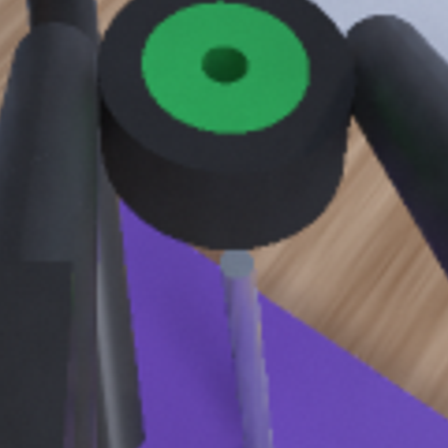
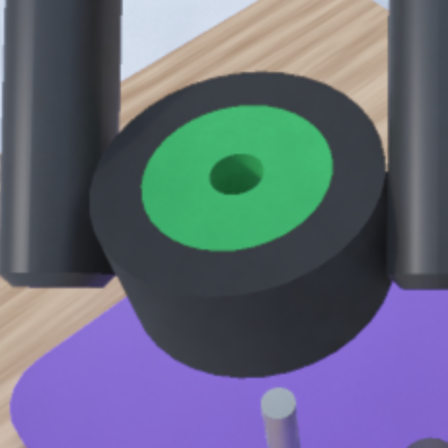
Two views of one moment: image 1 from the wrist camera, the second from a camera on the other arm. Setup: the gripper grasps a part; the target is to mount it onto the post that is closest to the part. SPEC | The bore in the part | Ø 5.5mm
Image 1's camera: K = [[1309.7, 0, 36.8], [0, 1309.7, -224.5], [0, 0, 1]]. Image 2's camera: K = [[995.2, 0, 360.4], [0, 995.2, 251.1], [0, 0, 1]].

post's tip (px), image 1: (236, 263)
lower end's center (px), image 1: (221, 146)
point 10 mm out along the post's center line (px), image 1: (231, 220)
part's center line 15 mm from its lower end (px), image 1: (224, 65)
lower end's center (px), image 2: (264, 266)
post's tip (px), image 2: (278, 403)
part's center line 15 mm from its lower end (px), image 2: (236, 175)
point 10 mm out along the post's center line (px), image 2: (272, 364)
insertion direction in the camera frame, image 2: [0.00, 0.60, 0.80]
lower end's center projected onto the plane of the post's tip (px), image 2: (281, 392)
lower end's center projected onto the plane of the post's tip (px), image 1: (236, 274)
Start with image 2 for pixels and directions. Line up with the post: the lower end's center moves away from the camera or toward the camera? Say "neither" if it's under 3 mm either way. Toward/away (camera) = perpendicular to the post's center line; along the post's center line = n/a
neither
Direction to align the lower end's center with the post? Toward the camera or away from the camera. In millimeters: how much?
toward, 1.5 mm
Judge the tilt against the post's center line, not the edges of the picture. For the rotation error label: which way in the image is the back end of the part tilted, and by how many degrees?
Left, 6°
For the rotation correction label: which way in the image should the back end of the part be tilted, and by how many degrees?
Right, 6°
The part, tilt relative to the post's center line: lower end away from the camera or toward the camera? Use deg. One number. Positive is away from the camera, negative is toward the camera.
-1
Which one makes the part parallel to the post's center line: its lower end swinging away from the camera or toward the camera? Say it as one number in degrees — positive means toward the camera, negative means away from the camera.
-1
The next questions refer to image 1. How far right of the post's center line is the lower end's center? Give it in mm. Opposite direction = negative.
-0.2
